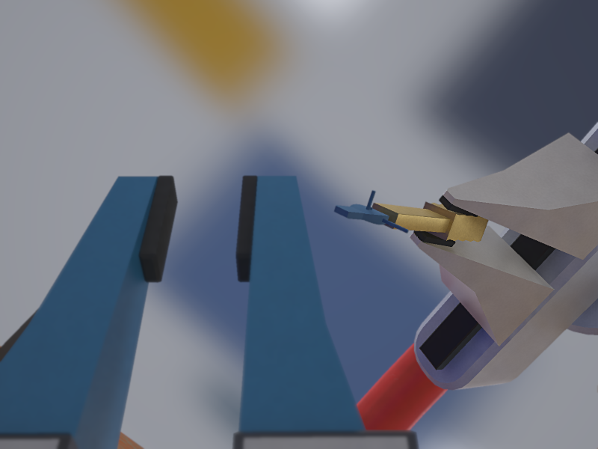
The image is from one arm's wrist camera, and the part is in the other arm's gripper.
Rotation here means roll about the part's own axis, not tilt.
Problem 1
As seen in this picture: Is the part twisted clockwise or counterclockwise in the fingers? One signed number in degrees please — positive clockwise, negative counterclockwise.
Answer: -19.9
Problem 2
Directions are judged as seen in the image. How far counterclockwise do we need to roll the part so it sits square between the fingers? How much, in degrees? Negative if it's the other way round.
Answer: -19.9
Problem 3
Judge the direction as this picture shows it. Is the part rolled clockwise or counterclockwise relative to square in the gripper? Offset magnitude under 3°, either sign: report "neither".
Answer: Counterclockwise
